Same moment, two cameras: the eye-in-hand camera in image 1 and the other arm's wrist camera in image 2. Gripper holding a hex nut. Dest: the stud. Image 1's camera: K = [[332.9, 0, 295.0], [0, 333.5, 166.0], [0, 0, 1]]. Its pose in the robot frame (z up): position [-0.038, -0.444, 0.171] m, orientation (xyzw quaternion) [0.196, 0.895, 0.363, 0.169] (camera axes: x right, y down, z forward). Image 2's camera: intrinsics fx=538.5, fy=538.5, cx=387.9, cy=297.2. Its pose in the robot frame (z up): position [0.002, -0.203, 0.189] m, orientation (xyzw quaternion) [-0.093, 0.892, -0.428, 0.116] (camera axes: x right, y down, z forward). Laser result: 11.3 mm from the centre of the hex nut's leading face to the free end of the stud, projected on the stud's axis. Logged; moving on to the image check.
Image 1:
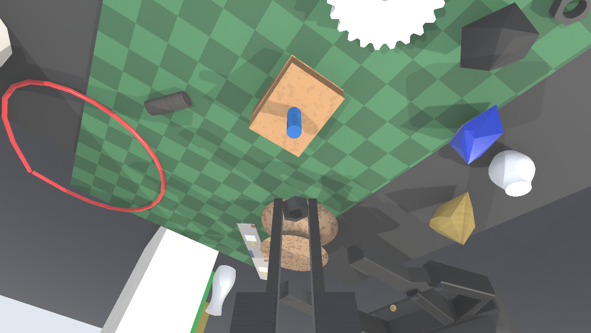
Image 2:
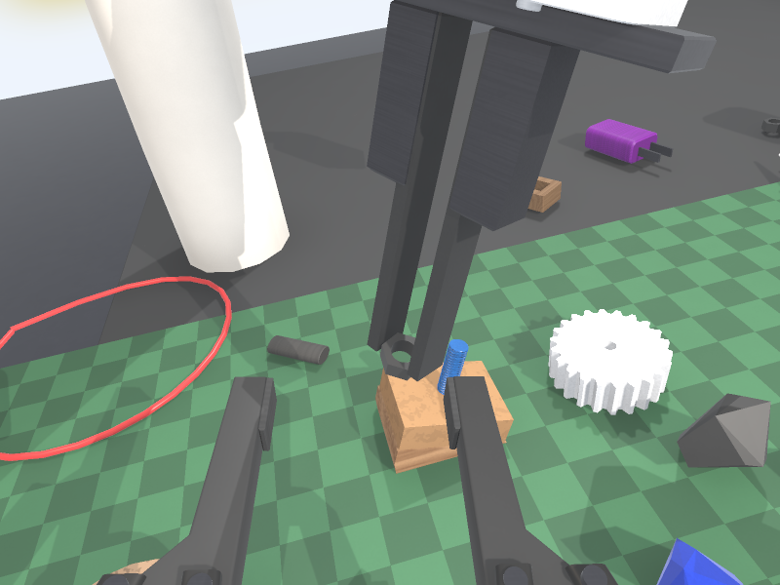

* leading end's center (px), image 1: [294, 203]
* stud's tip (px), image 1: [294, 132]
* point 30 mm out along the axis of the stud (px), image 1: [293, 163]
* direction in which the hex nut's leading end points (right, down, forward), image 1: [-0.20, -0.72, 0.67]
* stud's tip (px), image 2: [459, 344]
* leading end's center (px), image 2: [400, 361]
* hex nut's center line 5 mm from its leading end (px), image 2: [403, 354]
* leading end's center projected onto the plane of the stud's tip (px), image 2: [395, 386]
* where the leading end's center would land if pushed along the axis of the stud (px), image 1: [294, 191]

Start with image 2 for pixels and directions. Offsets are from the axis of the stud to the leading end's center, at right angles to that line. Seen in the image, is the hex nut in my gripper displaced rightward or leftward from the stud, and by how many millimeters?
Leftward, 18.7 mm

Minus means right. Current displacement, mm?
18.7 mm

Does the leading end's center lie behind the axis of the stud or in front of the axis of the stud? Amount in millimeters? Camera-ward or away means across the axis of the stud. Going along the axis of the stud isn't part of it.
in front, 32.8 mm

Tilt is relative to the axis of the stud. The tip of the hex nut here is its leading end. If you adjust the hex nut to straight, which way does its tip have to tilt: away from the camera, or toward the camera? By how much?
Toward the camera, 18 degrees

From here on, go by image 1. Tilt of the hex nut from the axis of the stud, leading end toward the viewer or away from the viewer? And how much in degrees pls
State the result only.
toward, 15°

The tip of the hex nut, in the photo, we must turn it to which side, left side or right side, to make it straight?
right
